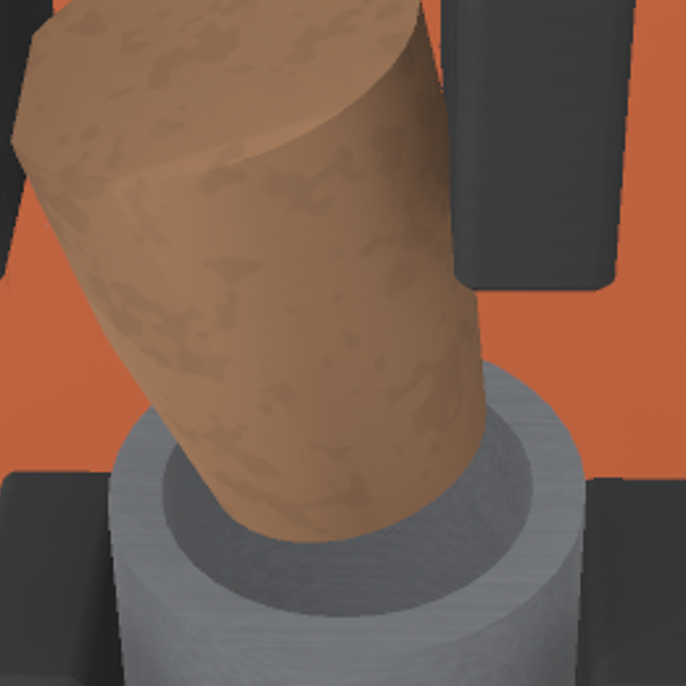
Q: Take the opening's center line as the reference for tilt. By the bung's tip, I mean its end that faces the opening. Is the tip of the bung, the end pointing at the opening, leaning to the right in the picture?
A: Yes
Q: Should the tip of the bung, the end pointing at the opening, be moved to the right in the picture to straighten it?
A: No
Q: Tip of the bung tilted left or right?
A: Right
